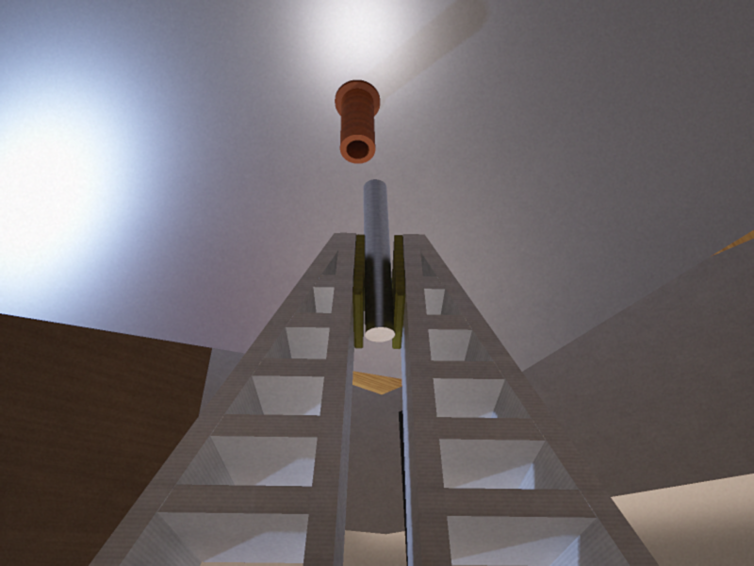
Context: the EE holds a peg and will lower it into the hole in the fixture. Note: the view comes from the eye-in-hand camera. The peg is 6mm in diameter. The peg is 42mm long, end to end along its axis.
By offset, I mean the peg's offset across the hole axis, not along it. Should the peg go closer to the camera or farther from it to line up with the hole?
Farther

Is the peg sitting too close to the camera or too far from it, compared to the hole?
Too close

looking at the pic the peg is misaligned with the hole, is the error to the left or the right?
to the right

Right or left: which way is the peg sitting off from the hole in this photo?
right
